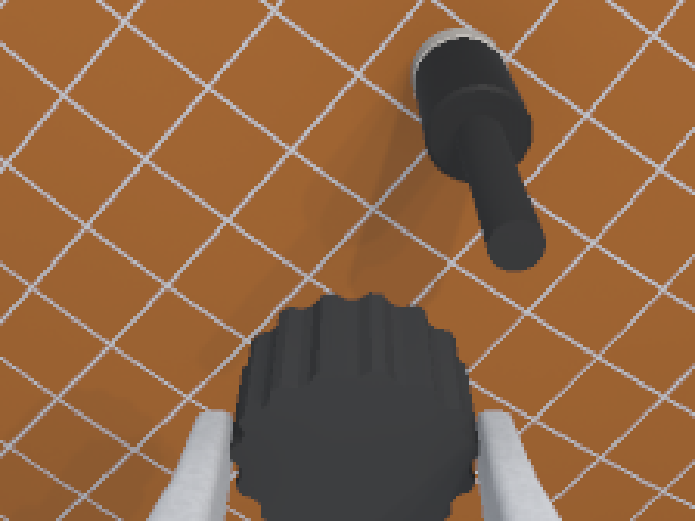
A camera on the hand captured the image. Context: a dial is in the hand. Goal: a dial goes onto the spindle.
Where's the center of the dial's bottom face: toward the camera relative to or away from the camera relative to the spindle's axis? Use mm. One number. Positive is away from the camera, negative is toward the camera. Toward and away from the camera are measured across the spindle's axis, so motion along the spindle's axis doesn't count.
10
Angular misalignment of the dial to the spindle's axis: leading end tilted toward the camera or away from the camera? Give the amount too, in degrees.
2.0° toward
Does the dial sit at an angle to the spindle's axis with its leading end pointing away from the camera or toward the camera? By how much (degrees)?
2.0° toward
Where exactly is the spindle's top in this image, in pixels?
[516, 246]
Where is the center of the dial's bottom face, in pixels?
[354, 381]
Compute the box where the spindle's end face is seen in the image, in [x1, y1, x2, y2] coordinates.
[487, 220, 546, 271]
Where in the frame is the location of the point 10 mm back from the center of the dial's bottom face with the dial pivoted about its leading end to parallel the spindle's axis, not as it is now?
[355, 438]
